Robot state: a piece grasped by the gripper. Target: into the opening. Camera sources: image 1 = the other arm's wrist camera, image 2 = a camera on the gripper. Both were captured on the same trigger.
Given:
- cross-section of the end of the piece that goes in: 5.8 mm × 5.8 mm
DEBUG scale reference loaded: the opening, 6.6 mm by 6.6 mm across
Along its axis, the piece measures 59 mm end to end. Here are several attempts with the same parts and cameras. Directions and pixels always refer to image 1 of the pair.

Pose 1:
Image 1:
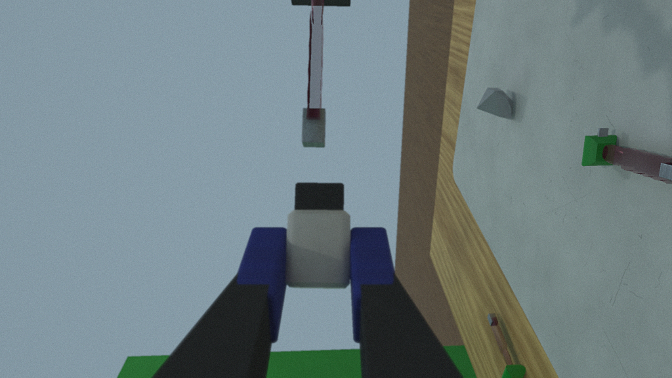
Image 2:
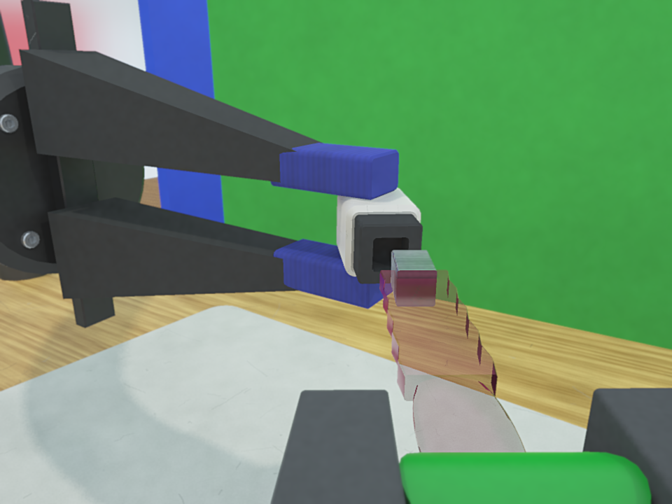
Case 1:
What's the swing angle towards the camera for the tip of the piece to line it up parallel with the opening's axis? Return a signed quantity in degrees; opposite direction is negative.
6
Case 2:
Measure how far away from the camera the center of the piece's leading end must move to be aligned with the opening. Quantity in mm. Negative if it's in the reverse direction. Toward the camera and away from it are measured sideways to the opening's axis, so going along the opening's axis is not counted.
-0.7
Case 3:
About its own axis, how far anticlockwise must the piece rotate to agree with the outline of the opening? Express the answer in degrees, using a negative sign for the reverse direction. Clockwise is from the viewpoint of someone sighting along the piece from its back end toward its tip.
-1
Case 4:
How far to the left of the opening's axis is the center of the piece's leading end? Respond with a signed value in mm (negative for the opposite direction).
2.1
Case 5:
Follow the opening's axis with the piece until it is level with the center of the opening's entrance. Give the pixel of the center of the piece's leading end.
(312, 188)
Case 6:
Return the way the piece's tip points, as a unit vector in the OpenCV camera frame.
[-0.02, 0.99, -0.14]

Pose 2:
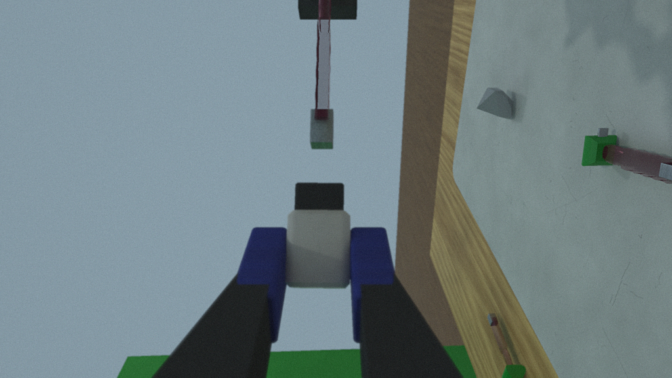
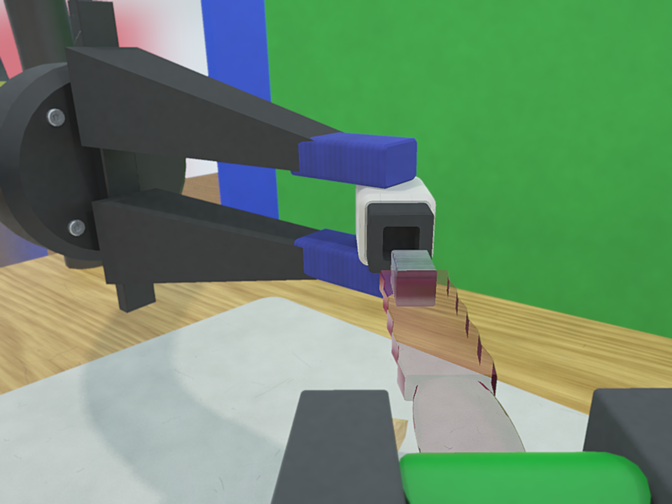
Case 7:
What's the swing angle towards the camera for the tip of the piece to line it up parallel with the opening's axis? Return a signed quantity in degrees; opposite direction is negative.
0
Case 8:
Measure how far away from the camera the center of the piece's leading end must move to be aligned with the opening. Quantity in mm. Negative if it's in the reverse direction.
0.0
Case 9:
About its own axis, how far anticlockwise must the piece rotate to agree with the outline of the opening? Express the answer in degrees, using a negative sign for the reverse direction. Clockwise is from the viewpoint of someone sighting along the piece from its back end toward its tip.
0
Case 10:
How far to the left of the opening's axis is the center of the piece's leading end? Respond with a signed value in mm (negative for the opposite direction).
0.0
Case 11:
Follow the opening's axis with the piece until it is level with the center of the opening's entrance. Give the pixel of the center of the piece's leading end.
(320, 188)
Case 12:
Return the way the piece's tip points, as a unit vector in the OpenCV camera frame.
[-0.01, 0.97, -0.24]

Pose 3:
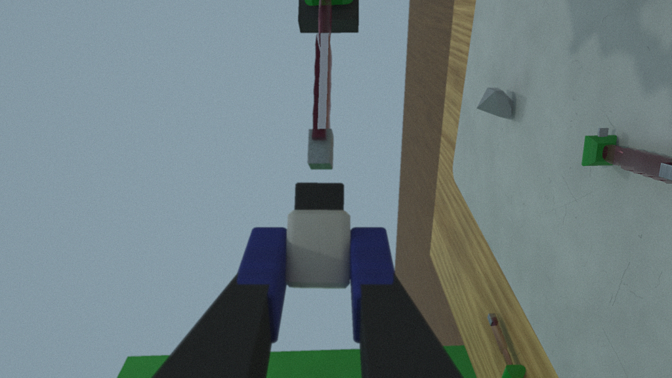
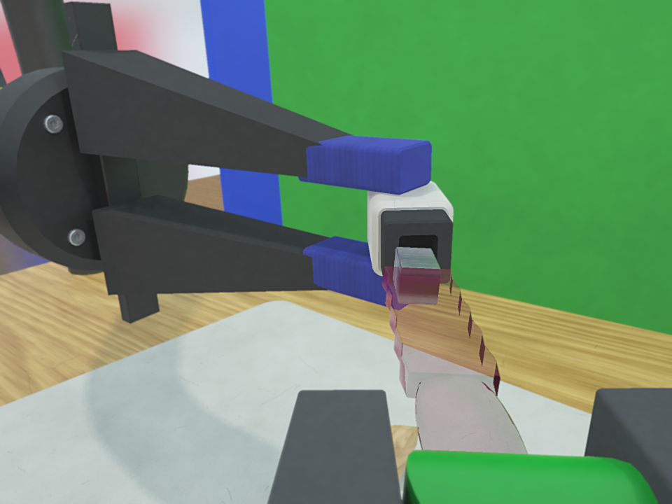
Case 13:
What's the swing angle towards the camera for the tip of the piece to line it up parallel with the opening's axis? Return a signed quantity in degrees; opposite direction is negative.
0
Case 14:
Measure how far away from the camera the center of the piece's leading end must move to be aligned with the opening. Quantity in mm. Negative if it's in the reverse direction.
1.7
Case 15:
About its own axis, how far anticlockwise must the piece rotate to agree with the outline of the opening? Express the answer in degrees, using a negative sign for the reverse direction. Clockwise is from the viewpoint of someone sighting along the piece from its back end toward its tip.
4
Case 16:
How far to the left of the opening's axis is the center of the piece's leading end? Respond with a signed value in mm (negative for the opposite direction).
0.2
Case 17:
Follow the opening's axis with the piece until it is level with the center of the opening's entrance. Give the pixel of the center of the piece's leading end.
(319, 186)
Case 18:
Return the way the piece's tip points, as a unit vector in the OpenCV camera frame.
[-0.02, 0.97, -0.23]

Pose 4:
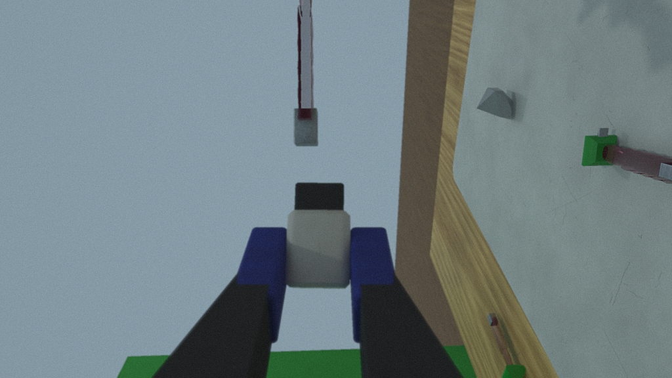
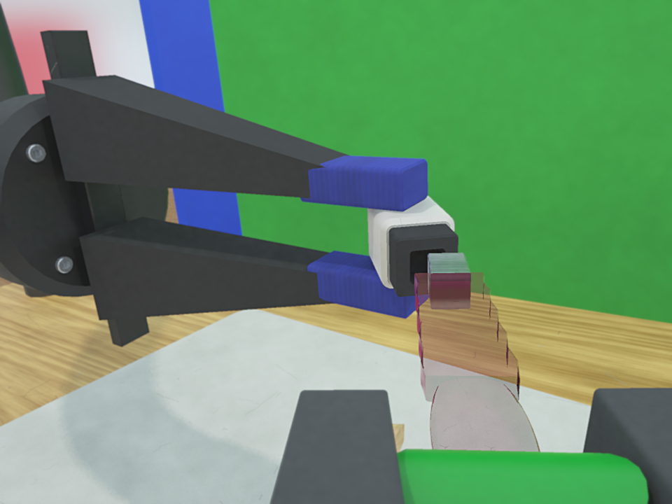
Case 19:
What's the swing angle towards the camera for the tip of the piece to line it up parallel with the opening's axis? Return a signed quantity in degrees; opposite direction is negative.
12
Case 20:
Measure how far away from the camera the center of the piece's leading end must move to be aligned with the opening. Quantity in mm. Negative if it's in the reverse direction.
-0.3
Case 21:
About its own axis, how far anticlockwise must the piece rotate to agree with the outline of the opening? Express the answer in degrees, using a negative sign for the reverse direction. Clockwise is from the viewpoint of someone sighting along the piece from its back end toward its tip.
0
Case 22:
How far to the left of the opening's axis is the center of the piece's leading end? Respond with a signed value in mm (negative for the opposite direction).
3.9
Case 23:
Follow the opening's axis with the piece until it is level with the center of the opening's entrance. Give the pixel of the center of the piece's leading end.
(304, 187)
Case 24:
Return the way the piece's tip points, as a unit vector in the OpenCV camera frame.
[0.01, 1.00, -0.03]

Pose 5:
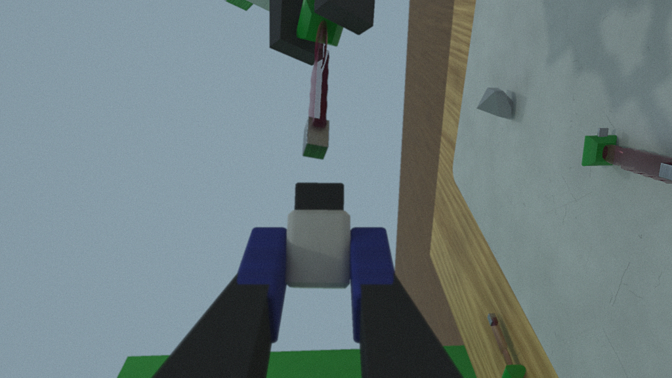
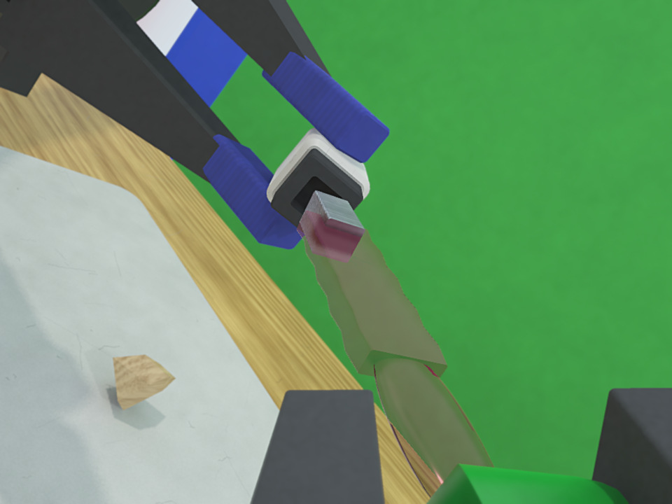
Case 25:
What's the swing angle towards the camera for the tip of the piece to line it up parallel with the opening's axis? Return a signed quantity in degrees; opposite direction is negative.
-19
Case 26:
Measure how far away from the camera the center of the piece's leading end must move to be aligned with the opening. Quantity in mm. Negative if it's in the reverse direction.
-0.4
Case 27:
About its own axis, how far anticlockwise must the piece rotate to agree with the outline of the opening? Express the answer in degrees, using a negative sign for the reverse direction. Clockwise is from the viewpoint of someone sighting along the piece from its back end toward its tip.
-15
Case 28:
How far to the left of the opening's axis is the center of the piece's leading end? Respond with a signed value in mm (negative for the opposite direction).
1.6
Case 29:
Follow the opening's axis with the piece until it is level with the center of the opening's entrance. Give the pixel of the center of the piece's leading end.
(314, 188)
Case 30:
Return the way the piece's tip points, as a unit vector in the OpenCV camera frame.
[-0.02, 0.84, -0.55]
